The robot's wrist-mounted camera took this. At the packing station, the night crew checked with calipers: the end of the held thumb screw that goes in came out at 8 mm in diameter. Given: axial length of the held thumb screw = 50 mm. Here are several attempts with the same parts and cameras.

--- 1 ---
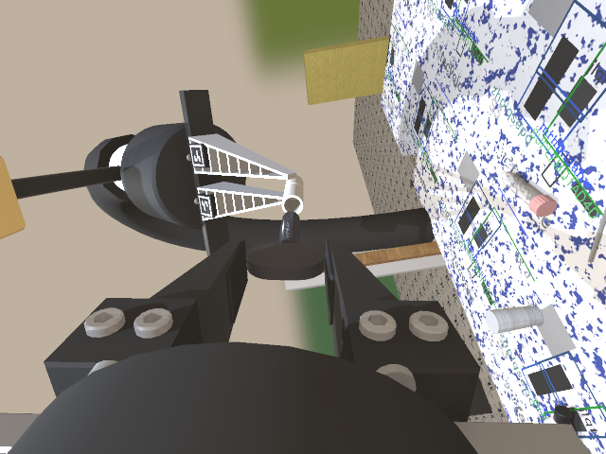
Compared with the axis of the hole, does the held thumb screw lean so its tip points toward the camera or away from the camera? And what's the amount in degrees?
0 degrees

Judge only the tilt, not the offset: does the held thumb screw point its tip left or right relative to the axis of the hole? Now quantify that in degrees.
0 degrees

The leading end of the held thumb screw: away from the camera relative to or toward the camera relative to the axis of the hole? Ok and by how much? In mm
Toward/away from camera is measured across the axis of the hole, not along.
0.0 mm

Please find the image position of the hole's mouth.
(292, 205)

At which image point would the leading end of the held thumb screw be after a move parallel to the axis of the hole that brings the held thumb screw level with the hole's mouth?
(292, 205)

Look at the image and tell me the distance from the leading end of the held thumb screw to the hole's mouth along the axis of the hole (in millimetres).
19.6 mm

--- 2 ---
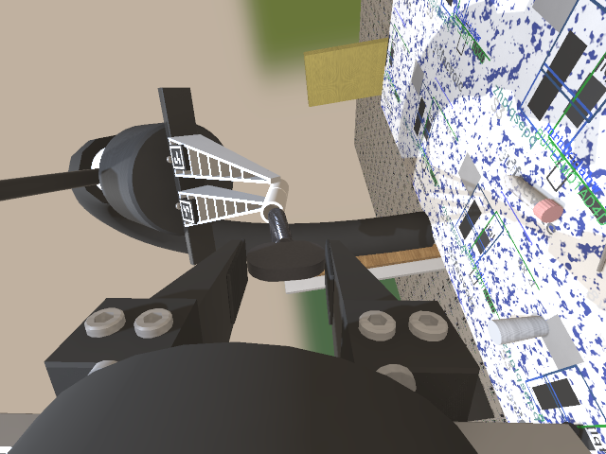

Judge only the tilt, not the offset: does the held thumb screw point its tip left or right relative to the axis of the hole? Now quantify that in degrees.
Left, 10 degrees

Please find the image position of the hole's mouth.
(272, 212)

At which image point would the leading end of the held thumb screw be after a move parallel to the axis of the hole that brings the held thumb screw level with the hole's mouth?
(276, 213)

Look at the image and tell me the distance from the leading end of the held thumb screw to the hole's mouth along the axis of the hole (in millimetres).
2.7 mm

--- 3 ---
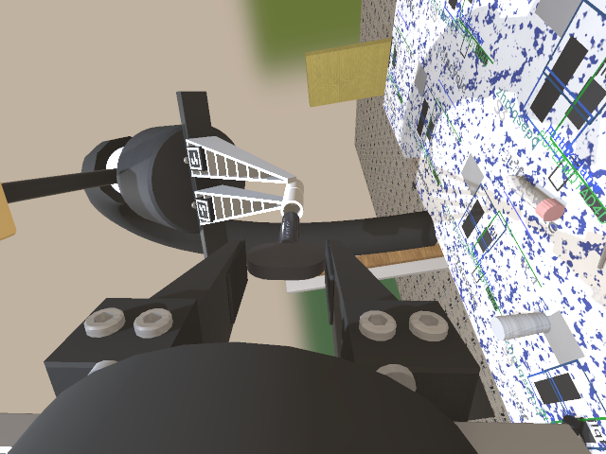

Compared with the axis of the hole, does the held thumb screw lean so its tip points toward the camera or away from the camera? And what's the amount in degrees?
0 degrees

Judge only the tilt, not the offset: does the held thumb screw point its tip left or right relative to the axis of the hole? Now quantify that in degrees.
0 degrees

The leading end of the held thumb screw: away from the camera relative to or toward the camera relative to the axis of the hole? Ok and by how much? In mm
0.0 mm

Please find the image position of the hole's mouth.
(291, 211)

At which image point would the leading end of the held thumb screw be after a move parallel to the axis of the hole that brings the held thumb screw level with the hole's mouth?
(292, 211)

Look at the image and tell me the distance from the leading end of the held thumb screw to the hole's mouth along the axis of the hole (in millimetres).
11.4 mm

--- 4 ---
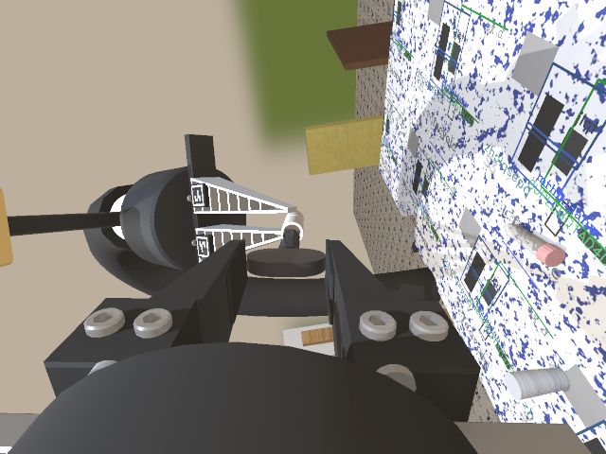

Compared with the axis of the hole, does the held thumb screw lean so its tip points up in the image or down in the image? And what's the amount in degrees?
0 degrees

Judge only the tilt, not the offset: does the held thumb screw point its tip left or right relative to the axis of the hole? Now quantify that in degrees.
0 degrees

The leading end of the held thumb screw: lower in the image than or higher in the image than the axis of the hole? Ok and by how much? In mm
0.0 mm

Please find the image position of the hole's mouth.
(291, 233)

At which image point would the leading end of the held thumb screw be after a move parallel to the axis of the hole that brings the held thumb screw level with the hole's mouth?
(292, 232)

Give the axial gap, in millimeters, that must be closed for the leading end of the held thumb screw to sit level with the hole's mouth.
Hard to tell when looking along the axis: probably 3 to 20 mm. A side view would help.

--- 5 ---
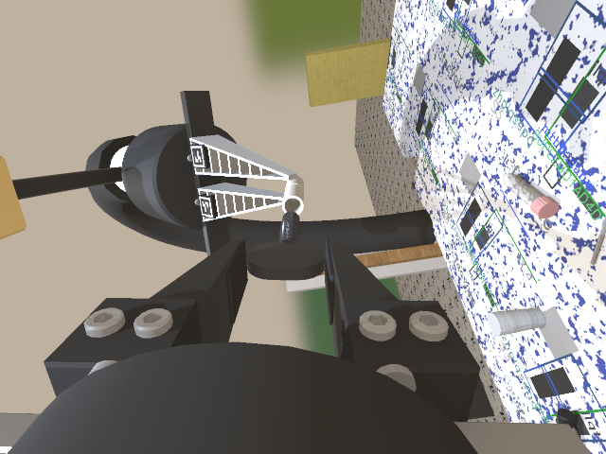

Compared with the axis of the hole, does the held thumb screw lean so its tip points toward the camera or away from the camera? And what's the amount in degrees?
0 degrees

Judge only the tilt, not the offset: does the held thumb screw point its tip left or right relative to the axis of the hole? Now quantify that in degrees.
0 degrees

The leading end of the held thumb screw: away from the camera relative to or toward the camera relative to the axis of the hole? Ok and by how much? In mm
0.0 mm

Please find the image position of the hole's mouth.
(292, 205)

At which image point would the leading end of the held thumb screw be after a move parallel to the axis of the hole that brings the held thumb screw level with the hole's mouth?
(292, 205)

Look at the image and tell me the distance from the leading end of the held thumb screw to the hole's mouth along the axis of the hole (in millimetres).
19.1 mm

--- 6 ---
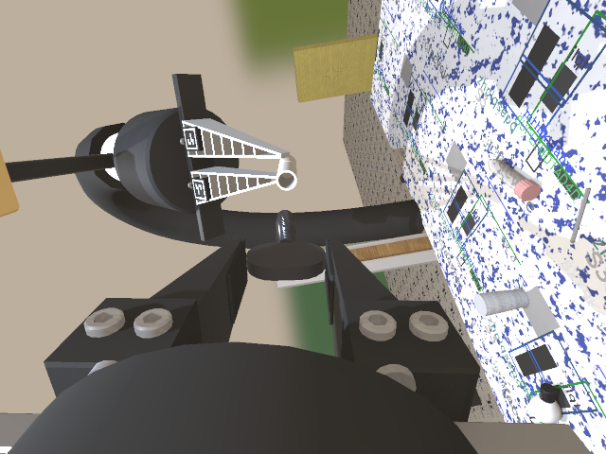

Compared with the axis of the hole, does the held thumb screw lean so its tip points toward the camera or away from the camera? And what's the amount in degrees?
0 degrees

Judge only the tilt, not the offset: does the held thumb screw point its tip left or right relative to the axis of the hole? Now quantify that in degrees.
Left, 2 degrees

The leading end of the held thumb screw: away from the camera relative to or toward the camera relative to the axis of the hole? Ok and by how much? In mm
Away, 9.8 mm

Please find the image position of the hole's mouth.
(286, 180)

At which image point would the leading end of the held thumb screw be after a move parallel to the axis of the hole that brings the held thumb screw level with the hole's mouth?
(286, 198)

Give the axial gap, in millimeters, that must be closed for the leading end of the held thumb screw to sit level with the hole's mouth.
Hard to tell when looking along the axis: probably 22 to 40 mm. A side view would help.

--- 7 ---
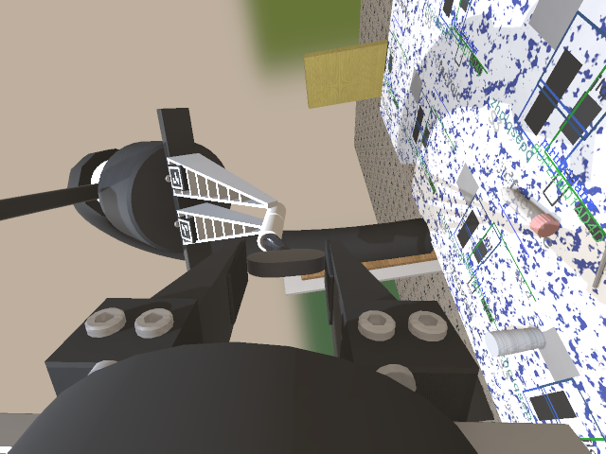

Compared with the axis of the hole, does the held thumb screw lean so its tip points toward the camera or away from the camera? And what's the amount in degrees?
Away, 17 degrees

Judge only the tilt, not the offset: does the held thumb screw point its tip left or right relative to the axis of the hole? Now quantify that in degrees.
Left, 10 degrees

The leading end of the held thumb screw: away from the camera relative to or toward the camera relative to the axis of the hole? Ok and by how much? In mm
Toward, 1.3 mm

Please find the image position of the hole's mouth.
(268, 241)

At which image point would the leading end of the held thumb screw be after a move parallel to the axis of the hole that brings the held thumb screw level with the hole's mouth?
(271, 239)

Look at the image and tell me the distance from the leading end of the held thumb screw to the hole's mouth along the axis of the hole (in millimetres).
2.0 mm
